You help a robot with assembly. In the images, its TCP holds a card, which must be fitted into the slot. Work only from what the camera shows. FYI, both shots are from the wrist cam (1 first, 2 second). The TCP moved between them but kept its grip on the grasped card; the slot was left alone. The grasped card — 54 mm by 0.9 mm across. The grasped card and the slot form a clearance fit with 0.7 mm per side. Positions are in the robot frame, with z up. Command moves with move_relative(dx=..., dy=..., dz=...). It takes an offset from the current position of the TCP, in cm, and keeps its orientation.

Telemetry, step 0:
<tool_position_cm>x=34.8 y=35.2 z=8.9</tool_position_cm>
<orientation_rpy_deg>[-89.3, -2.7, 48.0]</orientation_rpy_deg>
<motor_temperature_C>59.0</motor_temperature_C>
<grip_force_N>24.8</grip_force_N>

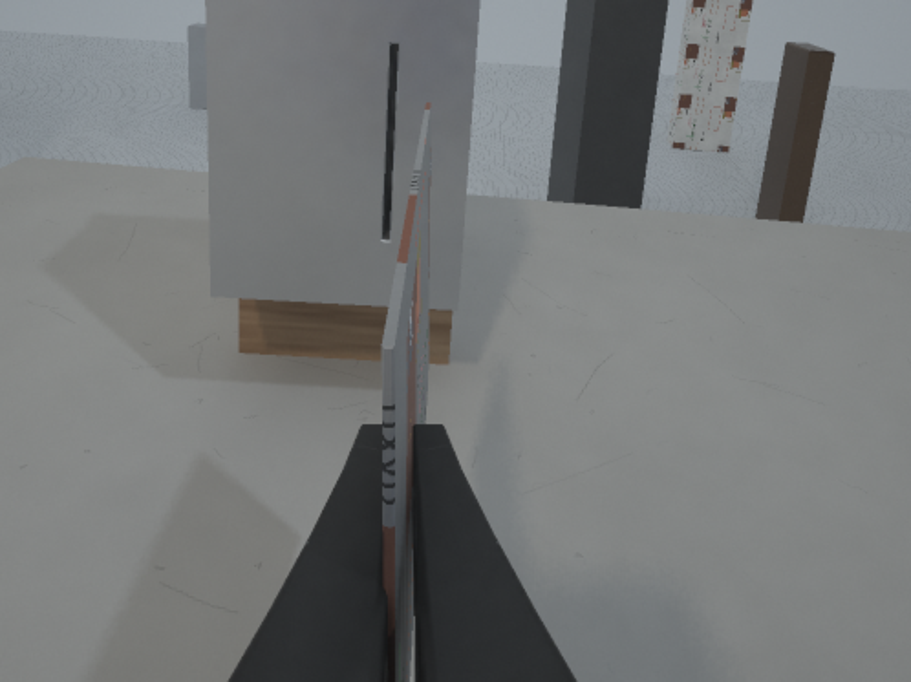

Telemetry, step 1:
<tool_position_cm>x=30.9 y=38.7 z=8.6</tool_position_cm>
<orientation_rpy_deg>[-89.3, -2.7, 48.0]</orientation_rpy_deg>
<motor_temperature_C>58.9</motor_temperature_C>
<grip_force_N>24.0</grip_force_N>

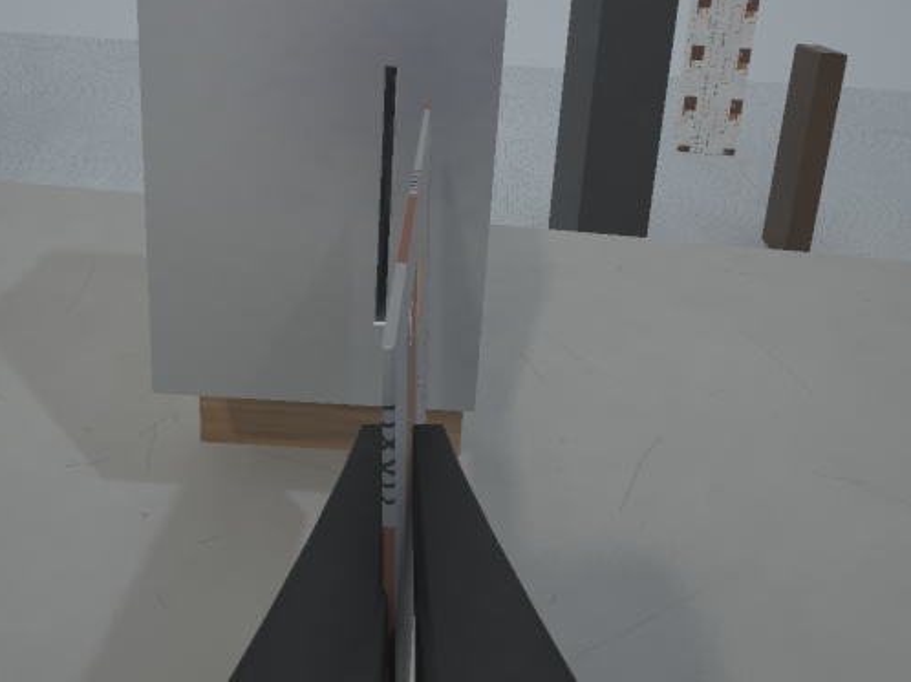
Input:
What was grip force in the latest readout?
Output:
24.0 N
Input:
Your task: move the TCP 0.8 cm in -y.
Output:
move_relative(dx=0.0, dy=-0.8, dz=0.0)
